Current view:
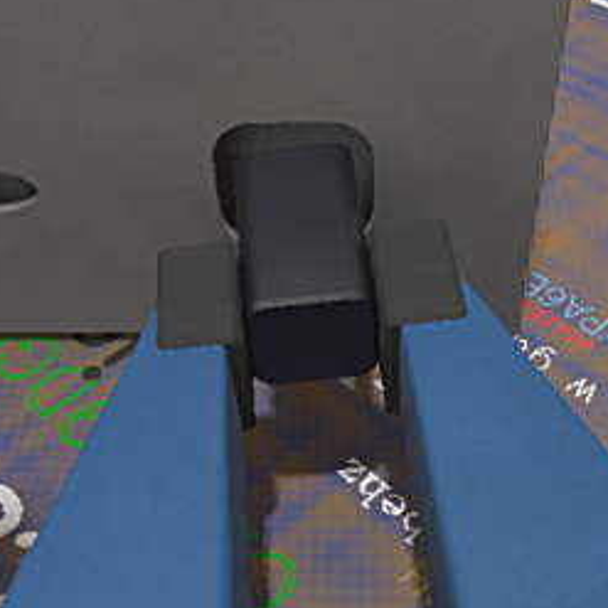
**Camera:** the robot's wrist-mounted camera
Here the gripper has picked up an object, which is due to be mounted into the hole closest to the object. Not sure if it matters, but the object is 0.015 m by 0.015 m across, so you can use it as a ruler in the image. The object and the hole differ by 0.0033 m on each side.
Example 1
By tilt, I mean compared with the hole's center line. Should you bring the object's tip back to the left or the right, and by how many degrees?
The right, 7°

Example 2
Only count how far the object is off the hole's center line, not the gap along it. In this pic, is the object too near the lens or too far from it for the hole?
Too near

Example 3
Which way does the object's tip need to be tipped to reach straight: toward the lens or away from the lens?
Away from the lens, by 3°.

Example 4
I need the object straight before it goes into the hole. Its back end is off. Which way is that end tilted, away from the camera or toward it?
Away from the camera.

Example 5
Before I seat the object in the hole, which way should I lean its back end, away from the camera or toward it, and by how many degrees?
Toward the camera, by 3 degrees.
